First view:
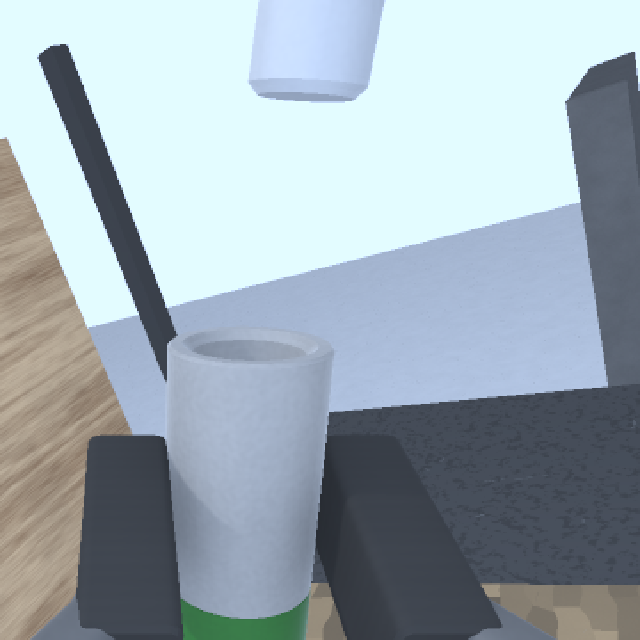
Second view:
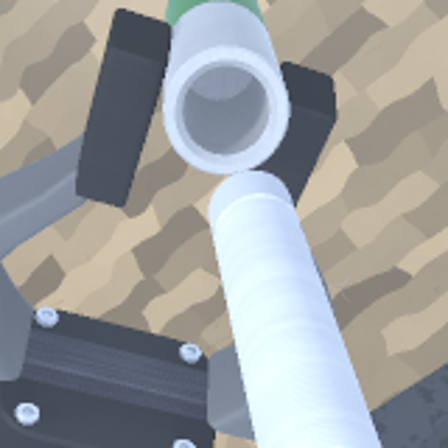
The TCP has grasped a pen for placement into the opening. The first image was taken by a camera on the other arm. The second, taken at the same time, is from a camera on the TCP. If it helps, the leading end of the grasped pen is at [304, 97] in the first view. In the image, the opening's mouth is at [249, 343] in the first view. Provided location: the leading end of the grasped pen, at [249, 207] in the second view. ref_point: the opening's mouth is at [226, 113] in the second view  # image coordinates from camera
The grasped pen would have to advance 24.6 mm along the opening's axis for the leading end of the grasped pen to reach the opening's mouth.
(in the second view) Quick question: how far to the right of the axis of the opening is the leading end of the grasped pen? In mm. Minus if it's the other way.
1.1
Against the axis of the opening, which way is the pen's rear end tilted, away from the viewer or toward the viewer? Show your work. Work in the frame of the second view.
If it were straight, the pen would be seen about 22° from end-on
It's seen about 27° from end-on
Its rear end leans 27 - 22 = 5° away from the viewer, so its leading end points toward the viewer
So: Away
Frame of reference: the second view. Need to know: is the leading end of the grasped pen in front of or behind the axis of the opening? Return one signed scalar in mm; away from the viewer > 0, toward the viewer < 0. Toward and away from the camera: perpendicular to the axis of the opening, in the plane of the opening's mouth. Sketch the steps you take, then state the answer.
The second view: leading end at [249, 207], opening at [226, 113]
The first view: leading end at [304, 97], opening at [249, 343]
Let g be the gap along the axis, d the offset away from the second view's camera, and s the offset to the right in the second view
s ≈ 1.1 mm
In the second view it looks 11.9 mm out along the axis: 0.29 g + 0.96 d - 0.01 s = 11.9
In the first view it looks 23.2 mm out along the axis: 0.97 g - 0.18 d + 0.15 s = 23.2
Solving: g = 24.7 mm, d = 5.0 mm
So: 5.0
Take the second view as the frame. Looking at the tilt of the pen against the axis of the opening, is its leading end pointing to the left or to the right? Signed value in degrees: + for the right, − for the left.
-3
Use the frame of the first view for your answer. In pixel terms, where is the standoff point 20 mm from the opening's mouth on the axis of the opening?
[259, 153]
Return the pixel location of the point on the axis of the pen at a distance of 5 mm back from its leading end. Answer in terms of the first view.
[314, 36]
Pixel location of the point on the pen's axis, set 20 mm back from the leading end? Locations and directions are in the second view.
[270, 283]
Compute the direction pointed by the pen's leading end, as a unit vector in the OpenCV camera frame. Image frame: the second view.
[-0.09, -0.65, 0.76]
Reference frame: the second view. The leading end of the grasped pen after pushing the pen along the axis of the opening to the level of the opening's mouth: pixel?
[238, 145]
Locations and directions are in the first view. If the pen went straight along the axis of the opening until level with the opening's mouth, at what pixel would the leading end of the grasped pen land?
[286, 351]
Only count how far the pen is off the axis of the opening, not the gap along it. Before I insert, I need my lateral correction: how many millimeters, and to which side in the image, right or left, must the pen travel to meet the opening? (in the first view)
4.1 mm, left
